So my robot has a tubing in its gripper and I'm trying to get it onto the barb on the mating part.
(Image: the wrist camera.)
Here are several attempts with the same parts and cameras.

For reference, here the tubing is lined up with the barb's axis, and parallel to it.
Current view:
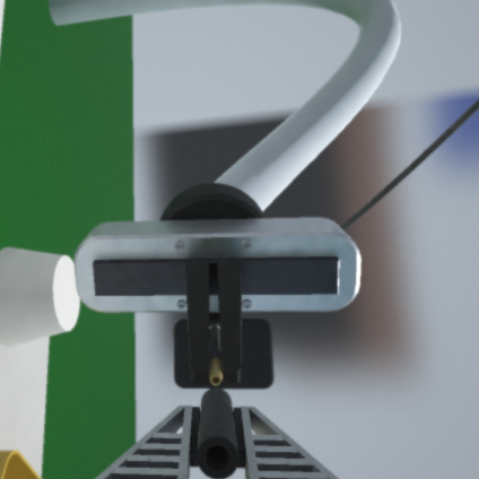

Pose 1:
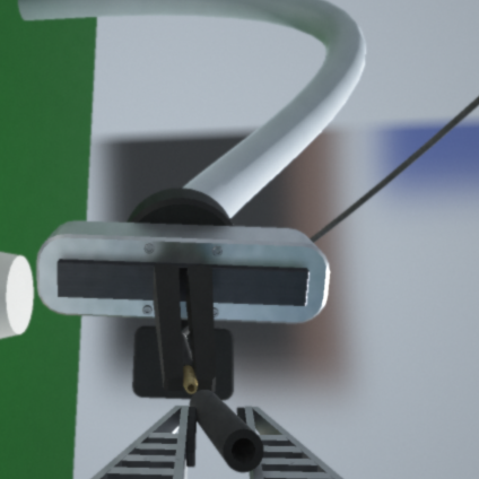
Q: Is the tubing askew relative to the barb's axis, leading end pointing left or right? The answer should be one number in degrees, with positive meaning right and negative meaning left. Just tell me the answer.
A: -7
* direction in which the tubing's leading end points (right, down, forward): [-0.12, 0.12, 0.99]

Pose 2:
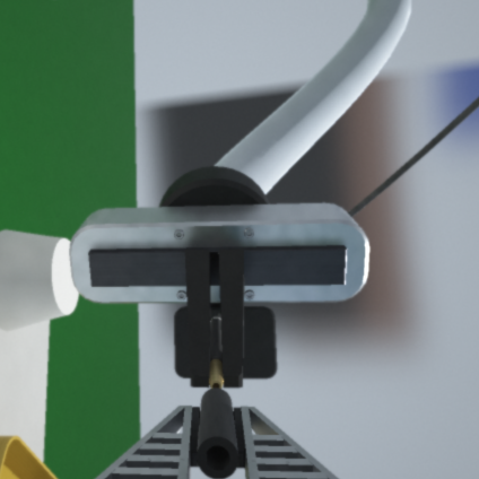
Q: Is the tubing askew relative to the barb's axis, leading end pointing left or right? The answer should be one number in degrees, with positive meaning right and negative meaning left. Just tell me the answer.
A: 0
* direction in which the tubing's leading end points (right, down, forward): [0.10, 0.07, 0.99]

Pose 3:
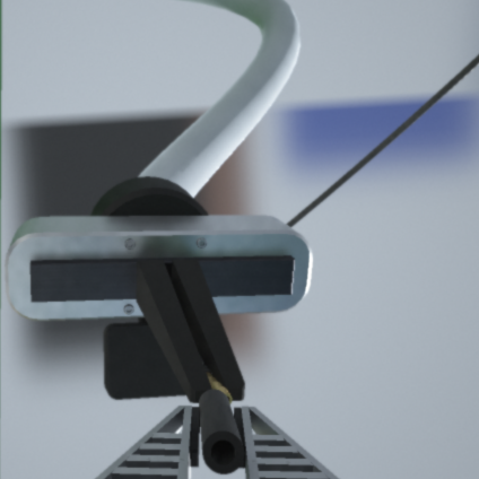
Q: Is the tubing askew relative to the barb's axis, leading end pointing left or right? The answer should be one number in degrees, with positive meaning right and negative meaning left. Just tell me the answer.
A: 12
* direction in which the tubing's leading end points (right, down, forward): [0.06, 0.11, 0.99]

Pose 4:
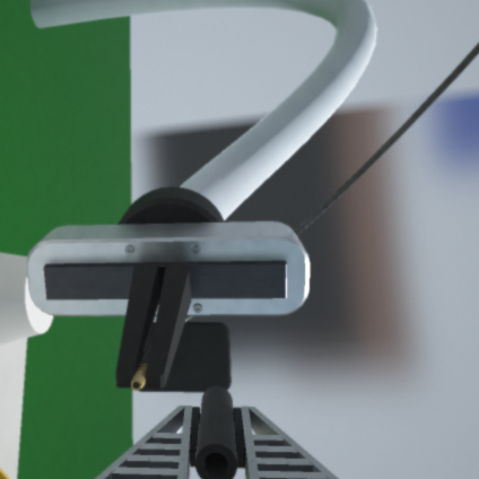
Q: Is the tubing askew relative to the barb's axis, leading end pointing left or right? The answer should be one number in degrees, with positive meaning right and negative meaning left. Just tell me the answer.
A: 1
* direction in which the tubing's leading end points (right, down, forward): [0.12, 0.02, 0.99]

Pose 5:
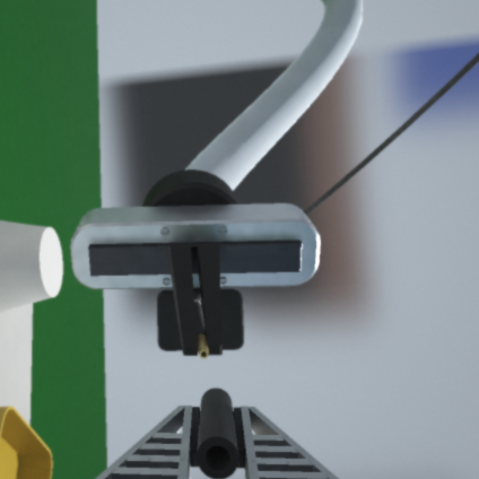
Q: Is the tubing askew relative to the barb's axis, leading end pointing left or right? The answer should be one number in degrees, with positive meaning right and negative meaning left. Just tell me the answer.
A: 3
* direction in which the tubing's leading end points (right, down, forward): [0.10, 0.07, 0.99]

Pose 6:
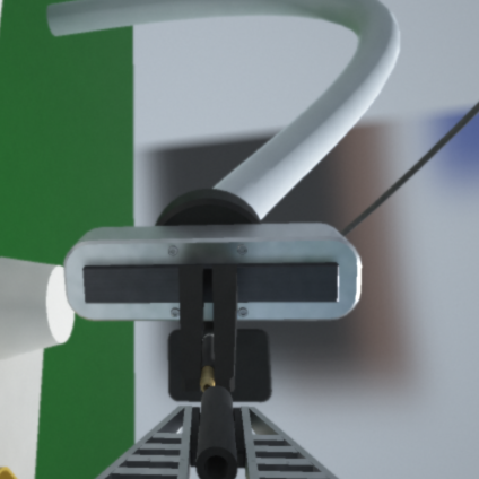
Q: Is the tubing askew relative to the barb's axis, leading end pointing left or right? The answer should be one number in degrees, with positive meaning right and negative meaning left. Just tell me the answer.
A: 0
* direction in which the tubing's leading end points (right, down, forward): [0.11, 0.00, 0.99]

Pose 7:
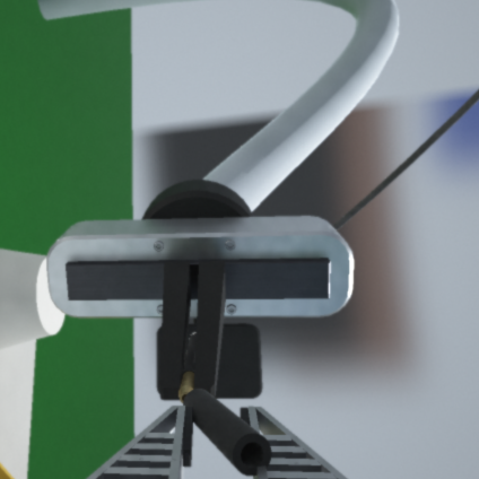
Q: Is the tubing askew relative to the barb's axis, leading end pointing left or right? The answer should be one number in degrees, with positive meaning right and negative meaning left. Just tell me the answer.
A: -18
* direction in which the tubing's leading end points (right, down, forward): [-0.21, 0.08, 0.97]
